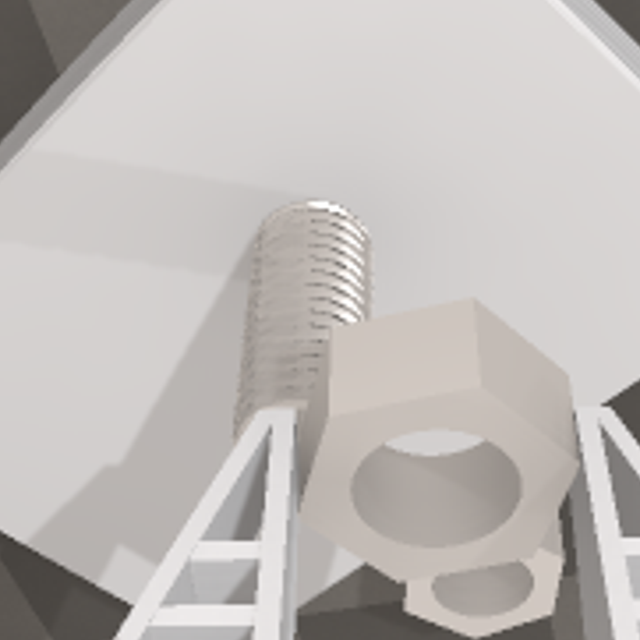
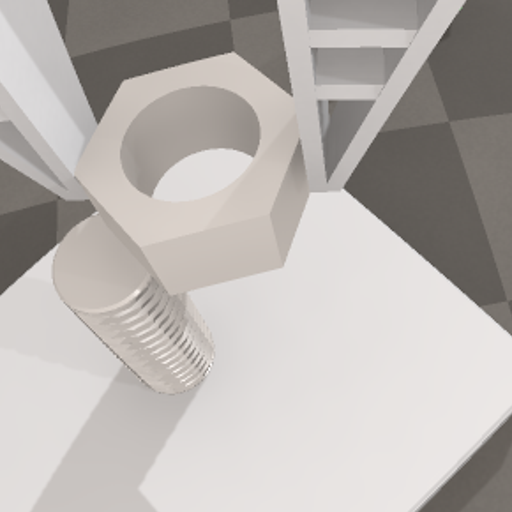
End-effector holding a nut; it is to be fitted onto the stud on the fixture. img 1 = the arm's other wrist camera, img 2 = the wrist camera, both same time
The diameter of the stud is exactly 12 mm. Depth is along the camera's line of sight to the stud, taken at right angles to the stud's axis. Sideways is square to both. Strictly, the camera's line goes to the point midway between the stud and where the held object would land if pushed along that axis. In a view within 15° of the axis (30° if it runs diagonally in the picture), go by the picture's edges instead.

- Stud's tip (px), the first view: (301, 454)
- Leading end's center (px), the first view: (432, 398)
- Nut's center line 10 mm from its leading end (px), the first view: (436, 489)
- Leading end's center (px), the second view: (211, 200)
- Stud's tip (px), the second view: (101, 259)
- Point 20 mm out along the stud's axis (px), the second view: (19, 143)
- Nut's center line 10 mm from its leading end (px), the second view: (189, 141)
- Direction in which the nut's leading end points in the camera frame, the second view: [0.00, 0.35, 0.94]
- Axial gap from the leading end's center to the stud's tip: 0.01 cm
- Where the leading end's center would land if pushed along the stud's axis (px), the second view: (211, 200)
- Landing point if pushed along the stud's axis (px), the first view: (432, 397)
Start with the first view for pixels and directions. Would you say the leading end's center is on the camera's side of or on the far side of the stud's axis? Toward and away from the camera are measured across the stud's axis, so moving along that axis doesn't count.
Camera's side
